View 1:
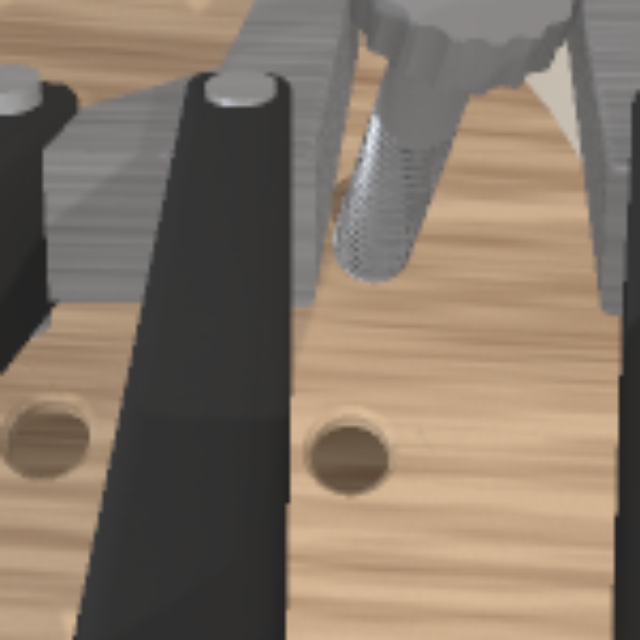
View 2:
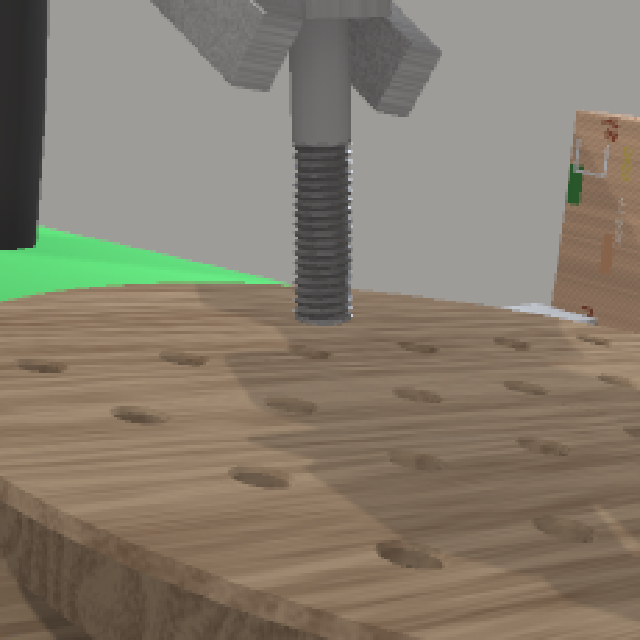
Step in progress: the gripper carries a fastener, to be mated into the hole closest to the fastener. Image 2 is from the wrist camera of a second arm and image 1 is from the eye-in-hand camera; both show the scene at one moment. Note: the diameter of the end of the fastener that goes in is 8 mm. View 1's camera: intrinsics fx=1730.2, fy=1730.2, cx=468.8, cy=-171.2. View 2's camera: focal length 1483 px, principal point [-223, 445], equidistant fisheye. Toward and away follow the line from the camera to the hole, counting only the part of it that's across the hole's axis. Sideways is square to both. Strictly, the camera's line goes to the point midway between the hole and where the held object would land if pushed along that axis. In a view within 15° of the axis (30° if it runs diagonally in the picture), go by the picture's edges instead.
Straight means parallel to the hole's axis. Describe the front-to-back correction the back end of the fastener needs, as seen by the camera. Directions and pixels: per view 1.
Leaning away from the camera

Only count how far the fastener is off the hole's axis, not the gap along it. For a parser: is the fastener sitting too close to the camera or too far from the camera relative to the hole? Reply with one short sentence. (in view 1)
It is too far from the camera.

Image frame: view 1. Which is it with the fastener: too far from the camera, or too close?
Too far from the camera, 8.4 mm.

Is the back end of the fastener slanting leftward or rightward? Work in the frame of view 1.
It slants rightward.

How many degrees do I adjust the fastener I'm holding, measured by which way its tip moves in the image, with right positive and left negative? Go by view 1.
8°

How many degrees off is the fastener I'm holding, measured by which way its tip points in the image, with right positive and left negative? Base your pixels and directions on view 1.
-8°
